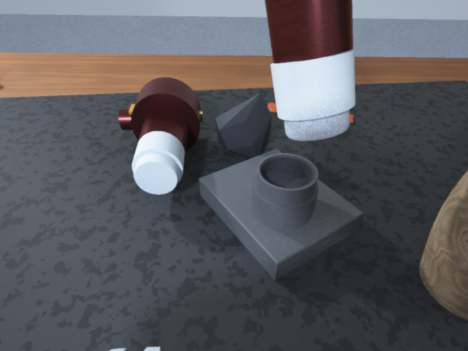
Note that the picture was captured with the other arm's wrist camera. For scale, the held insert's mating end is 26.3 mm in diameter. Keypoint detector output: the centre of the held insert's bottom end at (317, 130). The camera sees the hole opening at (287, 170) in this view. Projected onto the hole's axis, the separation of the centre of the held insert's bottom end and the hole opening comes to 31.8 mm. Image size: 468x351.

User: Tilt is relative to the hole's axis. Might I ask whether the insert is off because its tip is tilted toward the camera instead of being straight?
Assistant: Yes
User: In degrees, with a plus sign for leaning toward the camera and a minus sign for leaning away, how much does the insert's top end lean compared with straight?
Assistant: -12°
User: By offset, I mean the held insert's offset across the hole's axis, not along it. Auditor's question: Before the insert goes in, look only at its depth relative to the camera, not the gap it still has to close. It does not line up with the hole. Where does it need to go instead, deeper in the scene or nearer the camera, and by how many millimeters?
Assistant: Deeper in the scene, 12.1 mm
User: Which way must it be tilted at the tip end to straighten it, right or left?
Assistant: left
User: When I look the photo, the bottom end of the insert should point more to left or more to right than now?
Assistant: left
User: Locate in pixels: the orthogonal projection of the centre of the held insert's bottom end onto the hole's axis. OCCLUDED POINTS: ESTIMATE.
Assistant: (295, 114)
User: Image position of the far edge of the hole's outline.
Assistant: (290, 156)
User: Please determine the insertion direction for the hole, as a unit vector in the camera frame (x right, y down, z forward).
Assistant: [-0.01, 0.71, 0.70]
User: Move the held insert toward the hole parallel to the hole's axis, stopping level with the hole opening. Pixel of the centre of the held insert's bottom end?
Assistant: (304, 188)
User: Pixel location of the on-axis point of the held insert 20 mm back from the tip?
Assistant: (312, 80)
